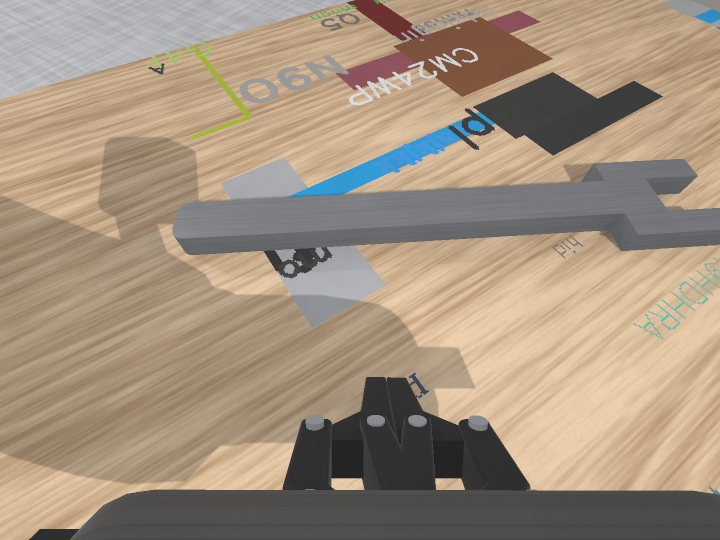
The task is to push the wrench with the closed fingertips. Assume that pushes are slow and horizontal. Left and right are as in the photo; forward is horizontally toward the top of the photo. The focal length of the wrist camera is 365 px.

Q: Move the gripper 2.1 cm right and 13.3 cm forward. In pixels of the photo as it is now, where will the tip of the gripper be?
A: (415, 137)

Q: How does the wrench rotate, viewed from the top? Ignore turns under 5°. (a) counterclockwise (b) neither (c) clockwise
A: c
